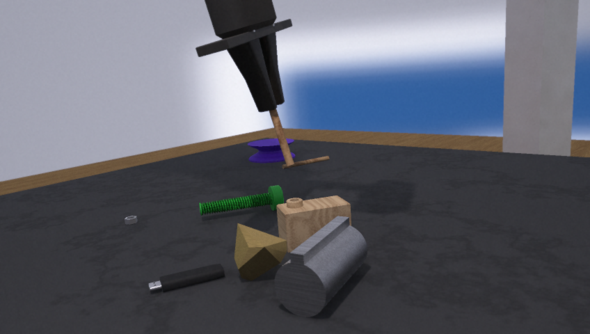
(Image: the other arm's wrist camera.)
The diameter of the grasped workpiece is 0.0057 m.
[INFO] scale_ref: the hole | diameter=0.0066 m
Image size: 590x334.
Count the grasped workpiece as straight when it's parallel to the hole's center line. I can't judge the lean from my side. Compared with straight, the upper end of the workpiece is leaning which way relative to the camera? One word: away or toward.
away

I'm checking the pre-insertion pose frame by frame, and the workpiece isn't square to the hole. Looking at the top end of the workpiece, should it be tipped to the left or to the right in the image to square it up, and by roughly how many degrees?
To the right, about 14°

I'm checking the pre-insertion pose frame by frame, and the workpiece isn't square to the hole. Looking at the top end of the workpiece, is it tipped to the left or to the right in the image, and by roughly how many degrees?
To the left, about 14°

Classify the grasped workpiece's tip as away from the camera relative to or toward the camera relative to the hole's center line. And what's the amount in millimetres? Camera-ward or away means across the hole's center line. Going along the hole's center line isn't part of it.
Can't tell exactly from this view: somewhere between 2.0 mm toward and 10.0 mm away. I'd look again from closer, or from another side.

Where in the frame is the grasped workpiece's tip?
(290, 165)

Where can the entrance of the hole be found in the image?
(294, 200)

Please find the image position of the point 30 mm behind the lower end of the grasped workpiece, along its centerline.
(277, 125)

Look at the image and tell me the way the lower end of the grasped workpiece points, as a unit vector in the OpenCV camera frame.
[0.31, 0.95, 0.04]

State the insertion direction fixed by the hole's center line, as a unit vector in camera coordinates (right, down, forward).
[0.07, 0.98, 0.21]

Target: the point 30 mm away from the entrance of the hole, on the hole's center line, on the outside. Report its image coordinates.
(291, 159)

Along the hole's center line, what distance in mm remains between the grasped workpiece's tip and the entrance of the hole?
25.0 mm

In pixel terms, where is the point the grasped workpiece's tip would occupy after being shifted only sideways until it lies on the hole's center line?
(291, 166)

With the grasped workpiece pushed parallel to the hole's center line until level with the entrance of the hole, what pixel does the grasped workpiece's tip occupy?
(293, 198)

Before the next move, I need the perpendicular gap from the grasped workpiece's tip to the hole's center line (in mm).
5.2 mm
